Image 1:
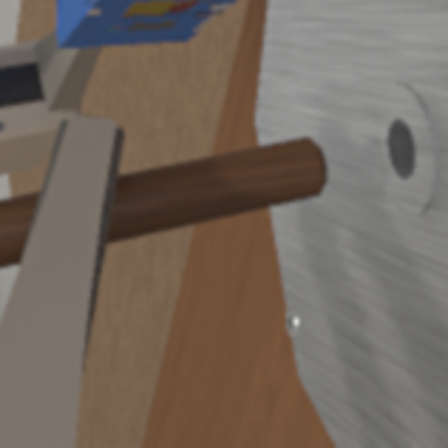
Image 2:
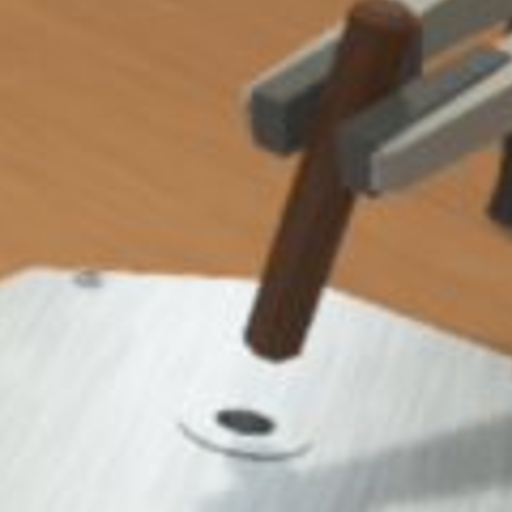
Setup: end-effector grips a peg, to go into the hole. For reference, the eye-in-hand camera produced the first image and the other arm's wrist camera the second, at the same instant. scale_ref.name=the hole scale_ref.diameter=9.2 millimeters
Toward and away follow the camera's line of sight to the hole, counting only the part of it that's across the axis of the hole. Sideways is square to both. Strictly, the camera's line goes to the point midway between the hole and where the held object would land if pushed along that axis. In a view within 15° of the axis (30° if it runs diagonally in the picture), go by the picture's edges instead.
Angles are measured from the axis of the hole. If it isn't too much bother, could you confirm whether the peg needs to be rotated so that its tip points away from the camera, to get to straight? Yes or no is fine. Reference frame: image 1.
Yes

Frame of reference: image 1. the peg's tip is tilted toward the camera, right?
yes

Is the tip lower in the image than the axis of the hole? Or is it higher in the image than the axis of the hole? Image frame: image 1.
Lower

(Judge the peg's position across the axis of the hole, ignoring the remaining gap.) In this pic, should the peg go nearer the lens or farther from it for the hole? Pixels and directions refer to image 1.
Nearer

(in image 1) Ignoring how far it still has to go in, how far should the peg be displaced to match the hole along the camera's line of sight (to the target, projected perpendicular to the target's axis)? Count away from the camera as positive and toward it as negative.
-3 mm
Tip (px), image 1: x=320, y=164
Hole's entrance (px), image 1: x=401, y=148
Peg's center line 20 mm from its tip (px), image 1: x=198, y=190
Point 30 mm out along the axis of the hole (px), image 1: x=226, y=167
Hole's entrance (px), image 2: x=245, y=421
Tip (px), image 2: x=269, y=351
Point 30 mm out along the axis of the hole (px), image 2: x=283, y=241
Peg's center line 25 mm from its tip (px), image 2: x=319, y=205
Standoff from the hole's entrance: 13 mm
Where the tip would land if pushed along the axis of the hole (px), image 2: x=252, y=430
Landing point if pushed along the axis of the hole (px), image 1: x=394, y=156

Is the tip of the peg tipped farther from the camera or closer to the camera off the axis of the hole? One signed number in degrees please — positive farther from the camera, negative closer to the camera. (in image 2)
+5

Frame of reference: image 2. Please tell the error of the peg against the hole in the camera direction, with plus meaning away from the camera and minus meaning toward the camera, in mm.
-2 mm

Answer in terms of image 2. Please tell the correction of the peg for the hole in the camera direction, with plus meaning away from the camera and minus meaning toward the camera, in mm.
+2 mm
